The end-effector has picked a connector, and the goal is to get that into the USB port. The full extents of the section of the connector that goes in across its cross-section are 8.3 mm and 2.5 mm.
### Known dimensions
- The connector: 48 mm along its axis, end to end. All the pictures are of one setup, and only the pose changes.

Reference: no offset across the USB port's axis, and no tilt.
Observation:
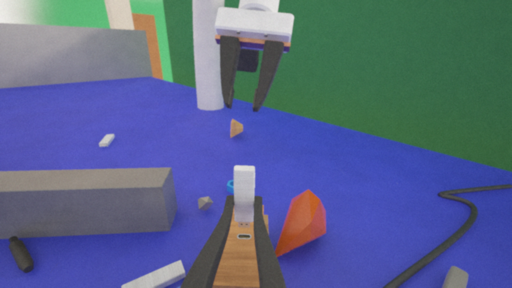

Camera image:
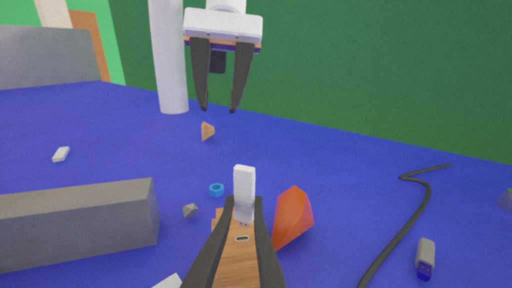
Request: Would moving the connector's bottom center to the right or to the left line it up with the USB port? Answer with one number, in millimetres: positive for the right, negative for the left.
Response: -1.4
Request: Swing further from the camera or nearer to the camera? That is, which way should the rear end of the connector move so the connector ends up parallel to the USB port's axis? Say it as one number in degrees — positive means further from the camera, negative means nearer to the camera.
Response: 0
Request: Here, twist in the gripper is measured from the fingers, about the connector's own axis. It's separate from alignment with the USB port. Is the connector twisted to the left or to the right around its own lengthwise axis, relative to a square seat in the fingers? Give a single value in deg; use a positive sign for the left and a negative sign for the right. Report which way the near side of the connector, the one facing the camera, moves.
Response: 18
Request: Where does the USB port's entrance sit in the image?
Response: (242, 238)
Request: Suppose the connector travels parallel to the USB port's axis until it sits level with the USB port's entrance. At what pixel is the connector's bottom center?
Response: (244, 238)
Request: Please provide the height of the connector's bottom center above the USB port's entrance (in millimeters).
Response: 11.4 mm

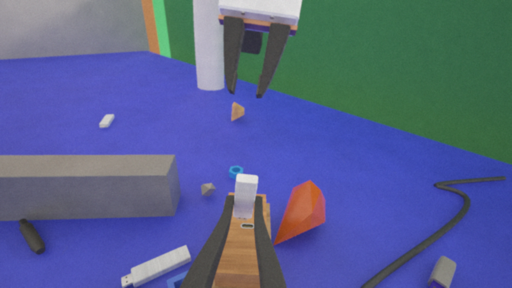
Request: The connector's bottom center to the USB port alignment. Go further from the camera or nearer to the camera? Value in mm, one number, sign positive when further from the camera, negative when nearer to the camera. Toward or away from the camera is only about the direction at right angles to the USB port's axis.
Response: 0.4
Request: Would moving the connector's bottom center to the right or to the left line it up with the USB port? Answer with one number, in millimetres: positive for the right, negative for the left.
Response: 4.4
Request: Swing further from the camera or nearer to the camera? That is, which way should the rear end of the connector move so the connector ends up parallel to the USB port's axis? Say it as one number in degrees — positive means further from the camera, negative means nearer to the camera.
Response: 13
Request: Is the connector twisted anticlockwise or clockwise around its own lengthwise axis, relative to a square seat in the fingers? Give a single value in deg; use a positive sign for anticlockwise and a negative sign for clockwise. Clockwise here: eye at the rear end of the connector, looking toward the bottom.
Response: -1
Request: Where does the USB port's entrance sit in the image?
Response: (247, 225)
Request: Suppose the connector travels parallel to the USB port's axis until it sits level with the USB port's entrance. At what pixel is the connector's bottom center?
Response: (241, 226)
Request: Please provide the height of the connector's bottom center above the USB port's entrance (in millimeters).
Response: 7.7 mm

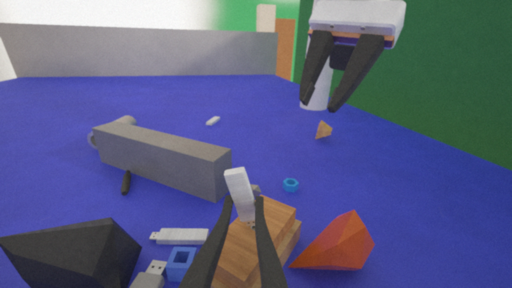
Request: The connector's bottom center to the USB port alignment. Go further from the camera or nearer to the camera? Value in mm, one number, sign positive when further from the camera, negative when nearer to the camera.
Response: -2.1
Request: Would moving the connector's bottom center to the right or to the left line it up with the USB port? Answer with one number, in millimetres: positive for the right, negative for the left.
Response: 3.7
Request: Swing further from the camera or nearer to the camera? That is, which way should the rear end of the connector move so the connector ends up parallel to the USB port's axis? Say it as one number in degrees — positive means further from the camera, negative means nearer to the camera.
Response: 5
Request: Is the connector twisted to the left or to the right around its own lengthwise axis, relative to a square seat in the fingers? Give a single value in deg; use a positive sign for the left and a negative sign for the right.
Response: -1
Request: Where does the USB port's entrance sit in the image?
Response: (257, 229)
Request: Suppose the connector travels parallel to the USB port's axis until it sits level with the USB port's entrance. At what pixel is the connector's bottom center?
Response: (252, 226)
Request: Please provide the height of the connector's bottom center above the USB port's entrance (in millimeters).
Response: 2.1 mm

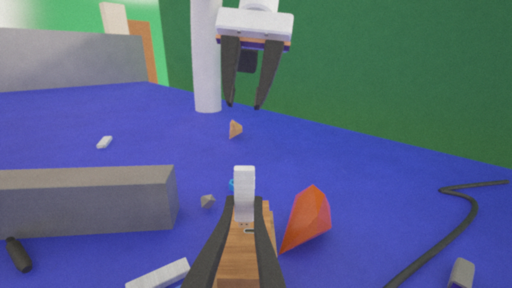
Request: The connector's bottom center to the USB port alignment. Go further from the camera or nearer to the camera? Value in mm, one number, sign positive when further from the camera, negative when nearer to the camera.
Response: 0.0
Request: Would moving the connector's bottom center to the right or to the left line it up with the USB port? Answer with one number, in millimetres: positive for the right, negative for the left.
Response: 4.9
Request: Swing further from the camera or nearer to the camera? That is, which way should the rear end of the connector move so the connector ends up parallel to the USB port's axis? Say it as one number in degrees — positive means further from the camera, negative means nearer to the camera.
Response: 1
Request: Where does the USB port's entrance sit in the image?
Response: (250, 230)
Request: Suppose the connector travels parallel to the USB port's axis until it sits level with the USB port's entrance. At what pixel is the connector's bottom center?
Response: (244, 230)
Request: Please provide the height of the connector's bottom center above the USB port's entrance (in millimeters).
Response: 3.9 mm

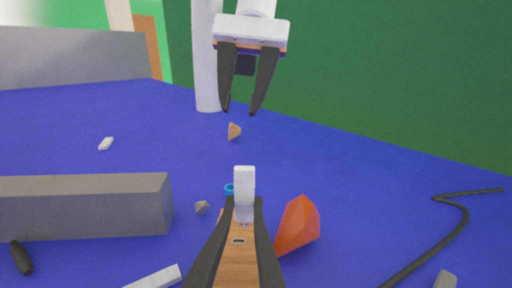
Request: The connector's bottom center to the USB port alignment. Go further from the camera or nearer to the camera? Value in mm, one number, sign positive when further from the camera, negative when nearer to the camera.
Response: 2.1
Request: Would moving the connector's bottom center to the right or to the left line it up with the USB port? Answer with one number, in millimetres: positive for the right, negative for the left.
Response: -4.1
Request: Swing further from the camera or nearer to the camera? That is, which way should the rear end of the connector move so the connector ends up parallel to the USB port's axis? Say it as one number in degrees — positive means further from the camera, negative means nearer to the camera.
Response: 0
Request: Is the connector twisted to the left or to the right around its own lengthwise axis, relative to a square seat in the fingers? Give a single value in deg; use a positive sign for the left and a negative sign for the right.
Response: -1
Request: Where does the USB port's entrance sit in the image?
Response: (238, 240)
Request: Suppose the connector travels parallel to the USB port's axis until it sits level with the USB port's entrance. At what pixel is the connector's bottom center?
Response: (244, 243)
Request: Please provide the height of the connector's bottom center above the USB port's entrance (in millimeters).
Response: 16.1 mm

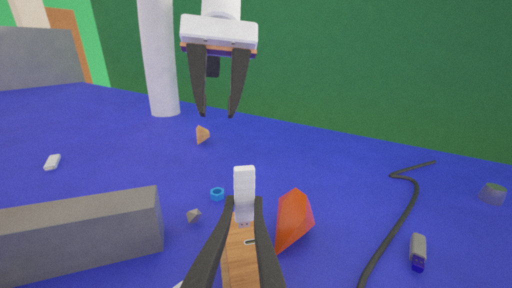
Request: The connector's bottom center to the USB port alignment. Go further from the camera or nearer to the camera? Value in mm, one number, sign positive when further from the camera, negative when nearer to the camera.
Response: 4.1
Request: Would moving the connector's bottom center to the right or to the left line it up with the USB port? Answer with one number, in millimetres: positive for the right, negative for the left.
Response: 4.9
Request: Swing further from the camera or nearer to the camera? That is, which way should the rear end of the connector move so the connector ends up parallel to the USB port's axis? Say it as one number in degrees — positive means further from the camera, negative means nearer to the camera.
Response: 0
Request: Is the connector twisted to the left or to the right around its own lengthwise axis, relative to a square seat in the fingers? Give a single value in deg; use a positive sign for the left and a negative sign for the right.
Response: -12
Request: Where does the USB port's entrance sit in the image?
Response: (250, 241)
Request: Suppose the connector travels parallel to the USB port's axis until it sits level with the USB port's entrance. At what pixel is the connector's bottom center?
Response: (244, 246)
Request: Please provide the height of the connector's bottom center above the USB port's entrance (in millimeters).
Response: 19.3 mm
